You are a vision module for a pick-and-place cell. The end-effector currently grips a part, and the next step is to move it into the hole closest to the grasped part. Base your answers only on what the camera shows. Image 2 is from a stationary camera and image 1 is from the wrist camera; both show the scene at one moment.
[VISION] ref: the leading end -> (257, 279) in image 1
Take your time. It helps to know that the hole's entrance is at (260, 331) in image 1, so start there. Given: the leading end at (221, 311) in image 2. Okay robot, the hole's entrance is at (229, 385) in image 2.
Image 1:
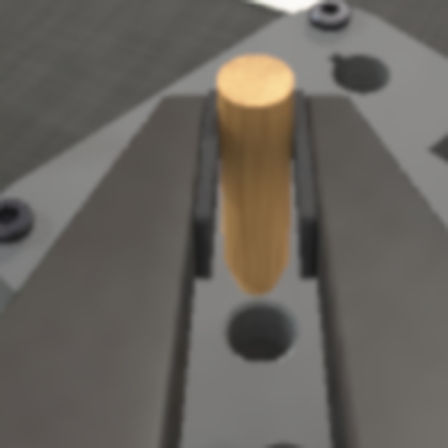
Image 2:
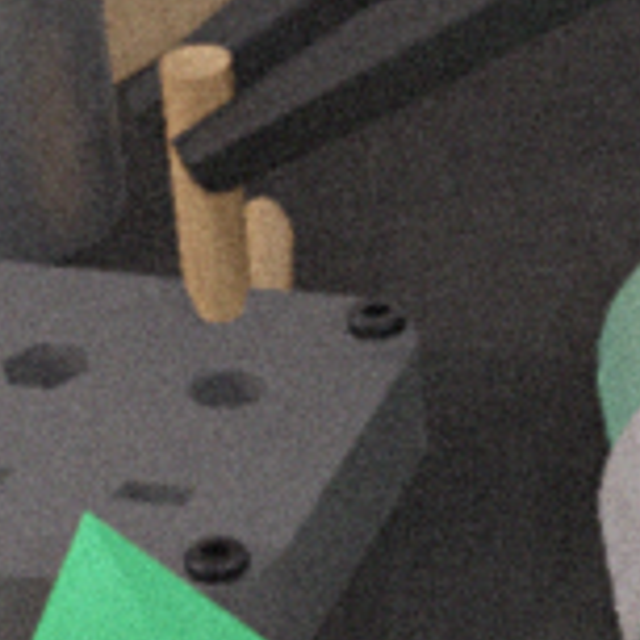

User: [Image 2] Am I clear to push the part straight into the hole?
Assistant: Yes. It's lined up and straight, so guide it straight in.
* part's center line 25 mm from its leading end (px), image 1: (255, 115)
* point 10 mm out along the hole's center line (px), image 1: (261, 276)
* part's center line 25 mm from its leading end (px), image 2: (199, 100)
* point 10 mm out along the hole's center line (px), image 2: (220, 303)
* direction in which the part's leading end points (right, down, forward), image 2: [0.07, 0.87, 0.49]
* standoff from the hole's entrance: 9.3 mm
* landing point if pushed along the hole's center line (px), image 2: (229, 387)
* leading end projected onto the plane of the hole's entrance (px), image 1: (257, 329)
